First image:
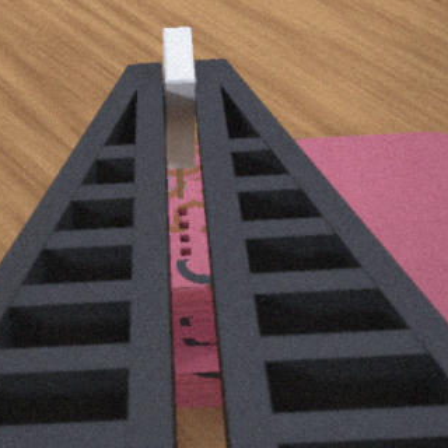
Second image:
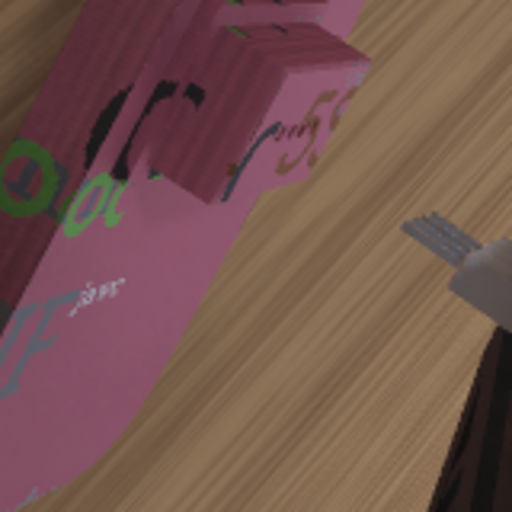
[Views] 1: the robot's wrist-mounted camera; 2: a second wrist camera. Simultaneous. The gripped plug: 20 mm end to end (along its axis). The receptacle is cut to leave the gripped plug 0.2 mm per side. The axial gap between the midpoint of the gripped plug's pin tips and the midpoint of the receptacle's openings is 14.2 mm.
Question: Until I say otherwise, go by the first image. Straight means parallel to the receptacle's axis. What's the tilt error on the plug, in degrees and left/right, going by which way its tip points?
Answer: 2° left

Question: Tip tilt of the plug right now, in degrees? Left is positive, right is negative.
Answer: +2°
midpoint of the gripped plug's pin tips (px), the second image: (417,219)
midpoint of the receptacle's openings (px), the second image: (298,130)
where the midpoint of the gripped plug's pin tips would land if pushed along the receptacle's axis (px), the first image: (183,254)
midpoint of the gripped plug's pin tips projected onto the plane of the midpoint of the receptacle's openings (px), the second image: (281,130)

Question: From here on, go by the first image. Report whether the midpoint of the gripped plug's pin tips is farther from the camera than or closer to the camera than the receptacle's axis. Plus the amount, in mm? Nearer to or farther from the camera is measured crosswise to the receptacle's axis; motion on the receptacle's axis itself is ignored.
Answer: 4 mm closer
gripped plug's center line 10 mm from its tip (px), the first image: (178,116)

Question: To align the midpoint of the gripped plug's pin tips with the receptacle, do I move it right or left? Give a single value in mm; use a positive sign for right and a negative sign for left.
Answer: 0
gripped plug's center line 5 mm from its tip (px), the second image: (465,253)
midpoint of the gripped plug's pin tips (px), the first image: (179,175)
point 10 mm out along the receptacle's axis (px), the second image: (391,191)

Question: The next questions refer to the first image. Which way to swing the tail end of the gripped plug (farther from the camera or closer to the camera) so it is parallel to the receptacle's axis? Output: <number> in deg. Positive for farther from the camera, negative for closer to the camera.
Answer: 0
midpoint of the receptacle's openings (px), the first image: (184,231)
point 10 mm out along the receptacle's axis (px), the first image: (181,177)

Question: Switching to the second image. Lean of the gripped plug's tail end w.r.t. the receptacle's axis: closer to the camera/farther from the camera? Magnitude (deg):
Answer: 0°
